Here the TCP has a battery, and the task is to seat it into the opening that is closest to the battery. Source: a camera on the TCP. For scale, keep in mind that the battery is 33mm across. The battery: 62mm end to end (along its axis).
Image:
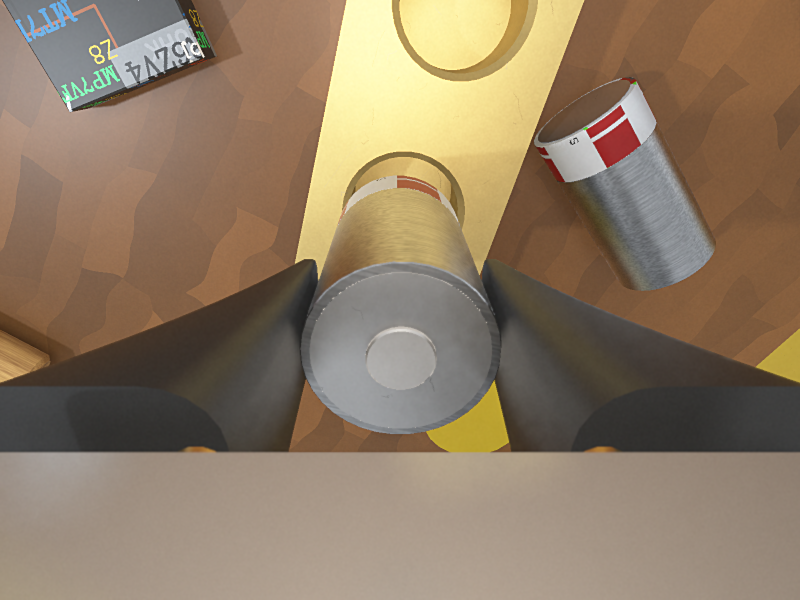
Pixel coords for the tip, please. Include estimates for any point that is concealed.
x=398, y=236

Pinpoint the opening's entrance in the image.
x=403, y=214

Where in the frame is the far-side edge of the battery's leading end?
x=398, y=291

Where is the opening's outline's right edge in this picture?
x=458, y=213

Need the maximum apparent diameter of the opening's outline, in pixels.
109 px

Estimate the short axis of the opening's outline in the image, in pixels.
106 px

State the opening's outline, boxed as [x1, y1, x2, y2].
[349, 158, 458, 264]

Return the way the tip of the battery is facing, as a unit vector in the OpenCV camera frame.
[-0.01, -0.44, 0.90]

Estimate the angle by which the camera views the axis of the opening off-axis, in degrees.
17°

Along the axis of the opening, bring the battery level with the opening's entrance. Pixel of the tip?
x=398, y=214

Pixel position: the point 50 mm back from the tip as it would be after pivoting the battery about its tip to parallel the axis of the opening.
x=397, y=328

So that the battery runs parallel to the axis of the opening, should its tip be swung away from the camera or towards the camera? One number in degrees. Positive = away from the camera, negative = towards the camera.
-1

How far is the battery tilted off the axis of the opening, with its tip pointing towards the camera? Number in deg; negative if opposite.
-1
